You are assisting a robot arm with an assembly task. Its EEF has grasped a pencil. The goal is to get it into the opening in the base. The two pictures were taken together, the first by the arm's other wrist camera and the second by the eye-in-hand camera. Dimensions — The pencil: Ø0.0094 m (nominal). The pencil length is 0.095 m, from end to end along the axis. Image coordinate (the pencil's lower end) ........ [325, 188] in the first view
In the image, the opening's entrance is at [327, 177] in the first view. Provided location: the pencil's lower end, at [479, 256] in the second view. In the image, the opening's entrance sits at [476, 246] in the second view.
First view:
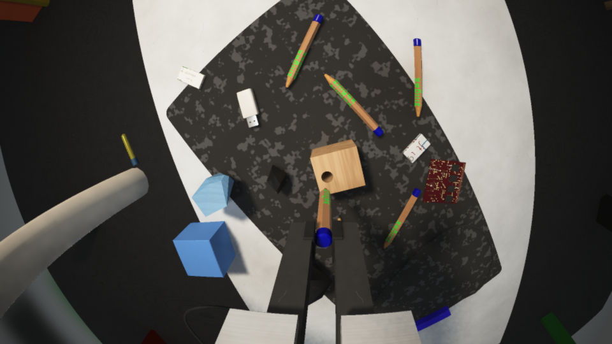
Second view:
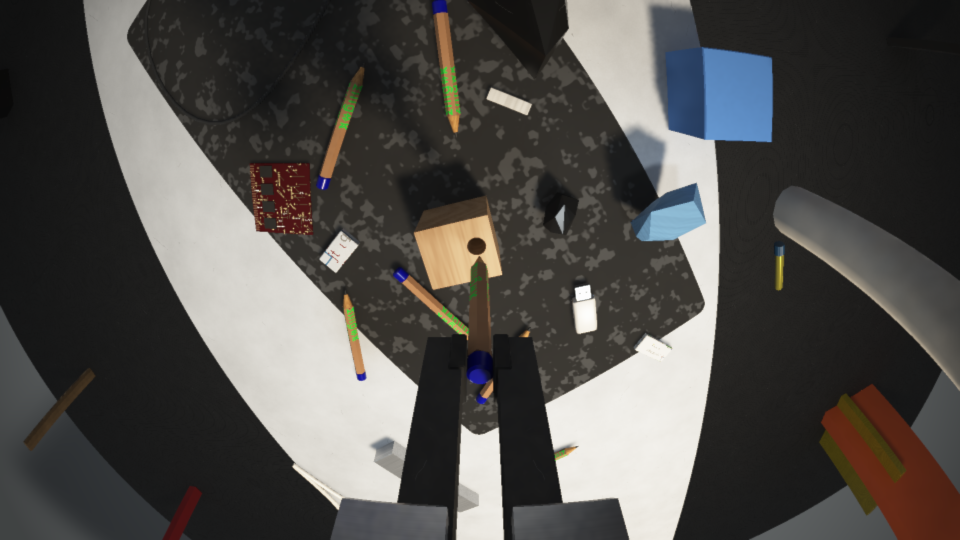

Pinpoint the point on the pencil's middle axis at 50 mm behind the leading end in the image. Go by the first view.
[324, 210]
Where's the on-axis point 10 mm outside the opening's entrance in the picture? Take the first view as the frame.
[327, 180]
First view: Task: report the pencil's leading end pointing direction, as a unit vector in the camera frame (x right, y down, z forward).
[0.08, -0.24, 0.97]
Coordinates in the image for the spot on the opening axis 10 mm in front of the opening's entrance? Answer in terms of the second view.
[476, 252]
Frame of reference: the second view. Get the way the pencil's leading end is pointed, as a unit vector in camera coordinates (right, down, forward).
[0.00, -0.47, 0.88]
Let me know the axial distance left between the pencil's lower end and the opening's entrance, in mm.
23.2 mm
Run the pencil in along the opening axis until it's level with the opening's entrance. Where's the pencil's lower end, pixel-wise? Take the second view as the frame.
[479, 241]
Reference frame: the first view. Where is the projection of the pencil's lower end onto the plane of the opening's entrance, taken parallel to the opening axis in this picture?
[325, 180]
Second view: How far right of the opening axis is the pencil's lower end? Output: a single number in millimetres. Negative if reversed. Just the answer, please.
1.7
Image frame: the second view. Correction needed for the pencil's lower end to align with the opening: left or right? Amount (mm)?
Left, 1.7 mm
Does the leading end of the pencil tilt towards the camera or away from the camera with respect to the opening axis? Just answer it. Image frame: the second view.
Towards
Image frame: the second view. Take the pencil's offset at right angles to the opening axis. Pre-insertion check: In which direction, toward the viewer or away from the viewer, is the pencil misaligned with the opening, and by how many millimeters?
Toward the viewer, 3.4 mm
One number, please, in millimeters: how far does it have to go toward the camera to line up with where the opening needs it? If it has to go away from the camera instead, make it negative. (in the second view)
-3.4 mm
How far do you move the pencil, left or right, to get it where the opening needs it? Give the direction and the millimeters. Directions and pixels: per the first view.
1.7 mm right
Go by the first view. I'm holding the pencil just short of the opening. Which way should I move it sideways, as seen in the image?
Right.
